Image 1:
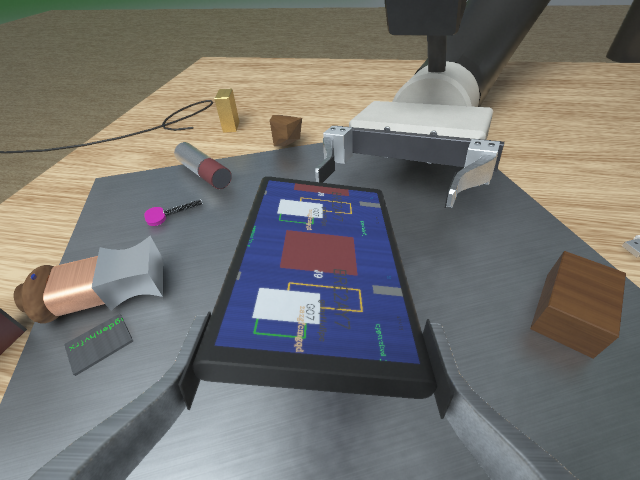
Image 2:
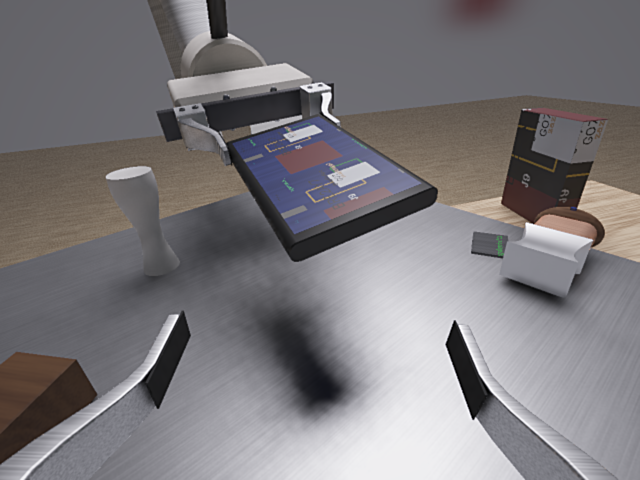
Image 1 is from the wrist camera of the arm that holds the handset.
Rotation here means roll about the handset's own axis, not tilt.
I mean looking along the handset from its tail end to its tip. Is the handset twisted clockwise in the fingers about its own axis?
Yes

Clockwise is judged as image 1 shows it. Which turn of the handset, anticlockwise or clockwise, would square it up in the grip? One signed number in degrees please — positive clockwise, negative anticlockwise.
-5

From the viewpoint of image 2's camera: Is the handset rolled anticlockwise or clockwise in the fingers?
Anticlockwise

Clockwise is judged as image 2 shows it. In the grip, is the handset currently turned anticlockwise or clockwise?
Anticlockwise
